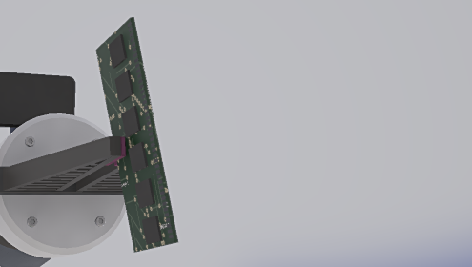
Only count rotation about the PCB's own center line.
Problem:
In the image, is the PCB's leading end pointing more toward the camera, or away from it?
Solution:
toward
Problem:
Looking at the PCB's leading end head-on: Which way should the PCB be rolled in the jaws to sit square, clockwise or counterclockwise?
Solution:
clockwise
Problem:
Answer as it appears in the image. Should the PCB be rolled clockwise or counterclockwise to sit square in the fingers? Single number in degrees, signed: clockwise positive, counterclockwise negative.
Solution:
9
